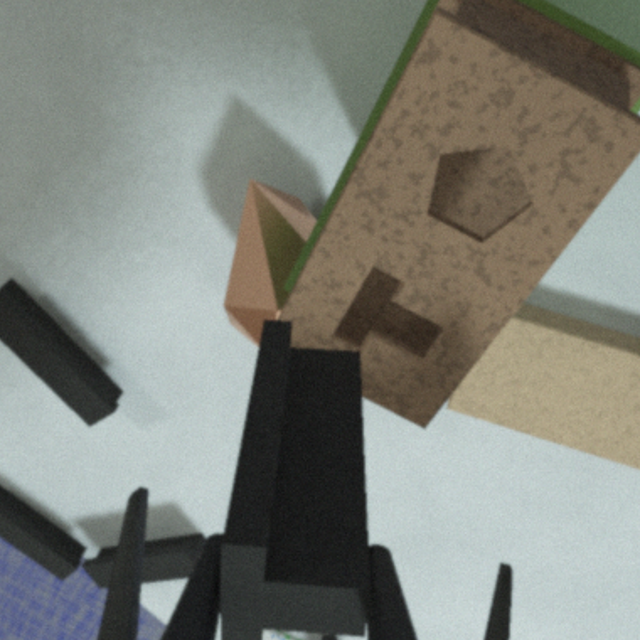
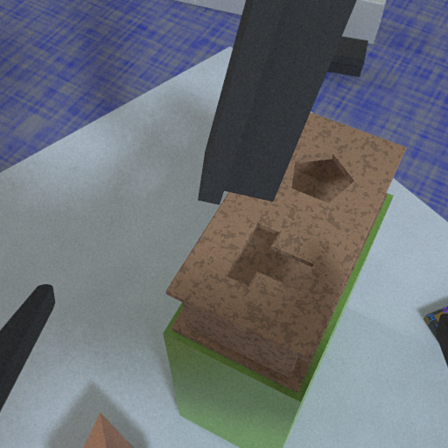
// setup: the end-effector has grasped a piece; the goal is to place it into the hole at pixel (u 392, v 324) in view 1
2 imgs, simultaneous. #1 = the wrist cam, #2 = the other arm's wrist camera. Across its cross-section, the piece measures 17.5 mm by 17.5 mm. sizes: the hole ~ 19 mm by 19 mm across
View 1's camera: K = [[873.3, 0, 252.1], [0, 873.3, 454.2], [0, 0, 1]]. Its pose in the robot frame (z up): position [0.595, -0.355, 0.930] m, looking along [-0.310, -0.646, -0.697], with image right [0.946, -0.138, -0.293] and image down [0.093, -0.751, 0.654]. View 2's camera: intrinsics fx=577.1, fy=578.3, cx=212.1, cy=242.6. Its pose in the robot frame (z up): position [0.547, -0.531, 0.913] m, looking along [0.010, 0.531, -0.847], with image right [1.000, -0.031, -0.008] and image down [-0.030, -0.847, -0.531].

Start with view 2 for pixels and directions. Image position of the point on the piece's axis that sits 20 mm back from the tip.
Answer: [261, 113]
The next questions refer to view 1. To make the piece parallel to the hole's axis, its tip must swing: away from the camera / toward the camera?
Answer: toward
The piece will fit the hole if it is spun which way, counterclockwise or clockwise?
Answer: clockwise
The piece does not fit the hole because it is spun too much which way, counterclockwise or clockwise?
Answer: counterclockwise
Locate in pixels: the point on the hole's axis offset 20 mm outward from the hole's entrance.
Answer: [373, 382]
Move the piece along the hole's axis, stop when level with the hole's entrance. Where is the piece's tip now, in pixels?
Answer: [341, 293]
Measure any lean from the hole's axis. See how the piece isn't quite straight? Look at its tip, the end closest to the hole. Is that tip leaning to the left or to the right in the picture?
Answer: Left
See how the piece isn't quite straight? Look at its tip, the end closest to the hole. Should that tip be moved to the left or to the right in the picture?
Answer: Right
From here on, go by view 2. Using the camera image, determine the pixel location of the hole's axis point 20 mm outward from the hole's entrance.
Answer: [281, 219]
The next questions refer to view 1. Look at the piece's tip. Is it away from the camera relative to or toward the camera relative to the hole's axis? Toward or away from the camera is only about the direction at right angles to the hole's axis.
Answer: toward
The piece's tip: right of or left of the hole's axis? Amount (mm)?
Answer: left, 12 mm
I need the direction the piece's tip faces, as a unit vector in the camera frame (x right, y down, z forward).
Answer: [0.09, -0.52, 0.85]
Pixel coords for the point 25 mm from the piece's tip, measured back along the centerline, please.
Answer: [305, 436]
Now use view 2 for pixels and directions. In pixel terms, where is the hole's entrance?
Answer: [274, 261]
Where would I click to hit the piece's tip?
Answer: [237, 183]
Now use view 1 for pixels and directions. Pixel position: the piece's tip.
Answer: [310, 366]
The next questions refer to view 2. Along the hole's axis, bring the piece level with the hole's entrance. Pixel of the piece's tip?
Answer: [234, 241]
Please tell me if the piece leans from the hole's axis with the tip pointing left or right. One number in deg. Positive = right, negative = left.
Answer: -12
